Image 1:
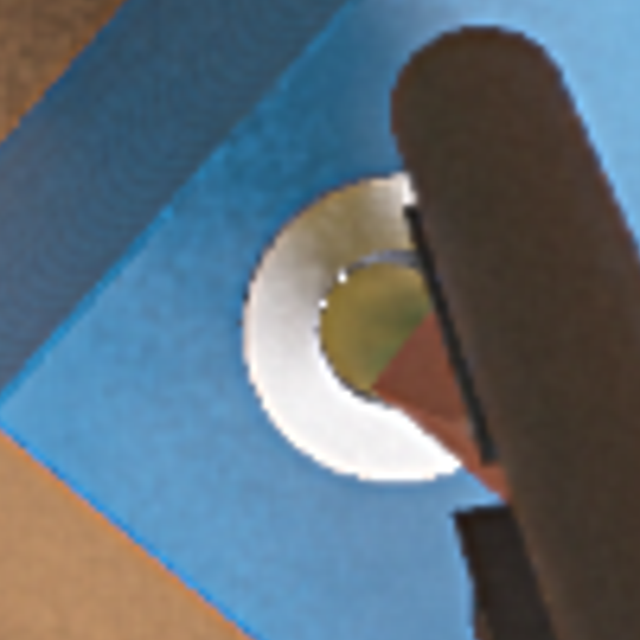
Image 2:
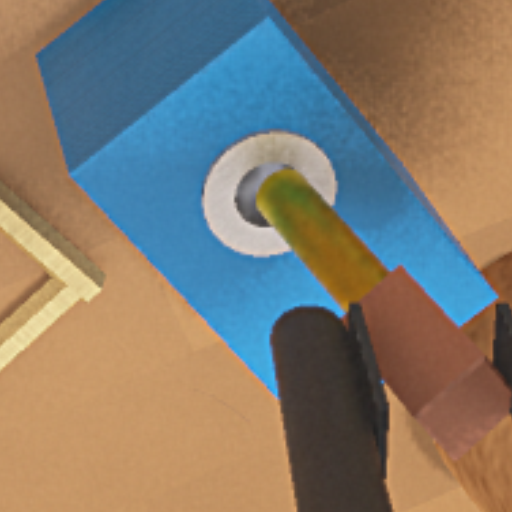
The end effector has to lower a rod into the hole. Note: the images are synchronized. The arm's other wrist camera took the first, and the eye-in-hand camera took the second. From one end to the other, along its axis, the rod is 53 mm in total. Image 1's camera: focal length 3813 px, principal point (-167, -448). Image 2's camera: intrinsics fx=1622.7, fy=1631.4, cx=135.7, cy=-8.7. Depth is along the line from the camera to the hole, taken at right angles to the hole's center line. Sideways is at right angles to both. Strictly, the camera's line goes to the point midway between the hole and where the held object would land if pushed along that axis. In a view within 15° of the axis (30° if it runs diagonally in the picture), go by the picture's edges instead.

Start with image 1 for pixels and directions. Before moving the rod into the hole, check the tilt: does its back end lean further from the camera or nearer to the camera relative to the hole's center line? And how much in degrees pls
nearer, 10.2°
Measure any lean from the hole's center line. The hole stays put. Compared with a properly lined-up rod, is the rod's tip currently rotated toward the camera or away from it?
The tip is rotated 10.2° away from the camera.
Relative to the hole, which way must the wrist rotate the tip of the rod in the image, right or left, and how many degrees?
Right, 8.9 degrees
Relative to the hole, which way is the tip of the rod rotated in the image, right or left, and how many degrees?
Left, 8.9 degrees
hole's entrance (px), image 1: (400, 329)
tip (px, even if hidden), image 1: (382, 327)
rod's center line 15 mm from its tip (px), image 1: (436, 347)
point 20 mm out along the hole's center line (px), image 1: (461, 432)
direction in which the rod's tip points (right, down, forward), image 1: [-0.08, 0.12, 0.99]
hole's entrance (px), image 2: (269, 195)
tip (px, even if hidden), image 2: (279, 192)
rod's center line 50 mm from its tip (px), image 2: (459, 397)
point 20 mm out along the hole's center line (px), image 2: (304, 261)
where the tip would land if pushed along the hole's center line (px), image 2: (276, 186)
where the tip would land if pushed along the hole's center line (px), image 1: (376, 318)
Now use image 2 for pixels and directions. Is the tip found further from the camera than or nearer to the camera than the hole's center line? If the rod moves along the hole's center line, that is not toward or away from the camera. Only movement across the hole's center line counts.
nearer
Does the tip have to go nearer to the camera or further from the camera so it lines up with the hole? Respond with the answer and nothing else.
further
